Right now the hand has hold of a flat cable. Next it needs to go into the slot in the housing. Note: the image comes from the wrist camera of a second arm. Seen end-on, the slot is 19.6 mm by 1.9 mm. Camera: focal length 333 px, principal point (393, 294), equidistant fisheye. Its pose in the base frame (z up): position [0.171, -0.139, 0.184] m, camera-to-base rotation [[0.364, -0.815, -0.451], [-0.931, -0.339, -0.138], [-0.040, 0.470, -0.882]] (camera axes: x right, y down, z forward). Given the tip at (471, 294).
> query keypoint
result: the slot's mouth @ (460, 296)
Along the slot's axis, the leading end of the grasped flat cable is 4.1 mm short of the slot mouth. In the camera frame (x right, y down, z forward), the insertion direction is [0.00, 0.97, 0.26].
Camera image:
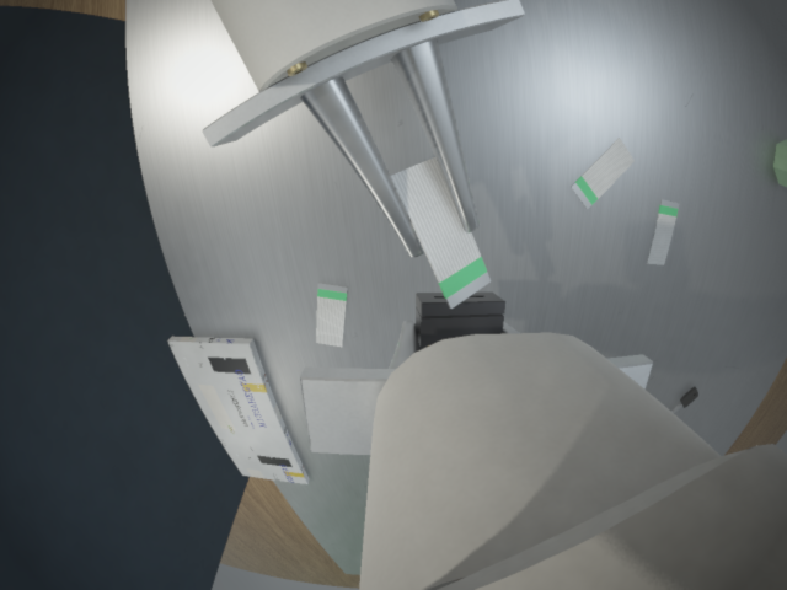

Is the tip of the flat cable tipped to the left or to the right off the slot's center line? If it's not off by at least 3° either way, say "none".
Right
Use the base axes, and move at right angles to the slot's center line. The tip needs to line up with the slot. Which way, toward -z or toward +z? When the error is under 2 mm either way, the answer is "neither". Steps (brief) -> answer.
Move to the right ≈ -4.0 mm, along [0.40, -0.90, 0.18]
Move away from the viewer ≈ 11.4 mm, along [-0.14, -0.25, -0.96]
z: -4.0 × 0.18 + 11.4 × -0.96 = -11.7 mm
Answer: -z
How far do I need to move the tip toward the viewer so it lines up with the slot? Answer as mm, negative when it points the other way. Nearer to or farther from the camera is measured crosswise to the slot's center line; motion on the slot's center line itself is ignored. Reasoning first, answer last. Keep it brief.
Tip at (471, 294), slot at (460, 296)
Gap along the axis ≈ 4.1 mm
Pushed straight in, it lands at (470, 305)
Its miss has a component of 8.5 px toward the viewer
Scale that way ≈ 0.74 px/mm
Offset = 8.5 / 0.74 = 11.5 mm
Answer: -11.5
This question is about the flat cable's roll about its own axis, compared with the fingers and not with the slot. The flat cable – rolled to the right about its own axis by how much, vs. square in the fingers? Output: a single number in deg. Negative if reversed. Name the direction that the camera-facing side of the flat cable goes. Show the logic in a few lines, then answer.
Across its tip, its midline runs from (450, 308) to (490, 281)
Square in the fingers, that would run from (446, 306) to (495, 283)
So it's rolled about 22° to the right
Answer: 22
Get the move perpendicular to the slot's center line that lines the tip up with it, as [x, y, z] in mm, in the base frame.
[-3.2, 0.7, -11.7]
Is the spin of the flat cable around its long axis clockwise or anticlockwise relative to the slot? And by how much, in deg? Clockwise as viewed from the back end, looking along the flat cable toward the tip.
Anticlockwise, 20°
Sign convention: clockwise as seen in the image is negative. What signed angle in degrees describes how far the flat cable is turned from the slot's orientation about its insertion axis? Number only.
20
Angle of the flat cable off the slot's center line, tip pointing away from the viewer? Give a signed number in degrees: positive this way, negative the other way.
9
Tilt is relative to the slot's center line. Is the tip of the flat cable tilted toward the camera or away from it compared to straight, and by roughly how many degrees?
Away from the camera, 9°
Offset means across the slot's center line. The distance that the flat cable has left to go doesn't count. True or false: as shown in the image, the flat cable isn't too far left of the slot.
True
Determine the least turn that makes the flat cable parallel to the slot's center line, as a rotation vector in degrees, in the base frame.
[-7, 2, -24]
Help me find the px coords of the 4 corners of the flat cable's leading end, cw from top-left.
(449, 308), (489, 281), (491, 281), (451, 308)
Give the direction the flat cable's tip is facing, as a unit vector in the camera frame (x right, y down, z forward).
[0.43, 0.86, 0.28]
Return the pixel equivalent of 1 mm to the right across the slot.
2.6
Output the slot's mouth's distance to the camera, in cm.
12.8 cm
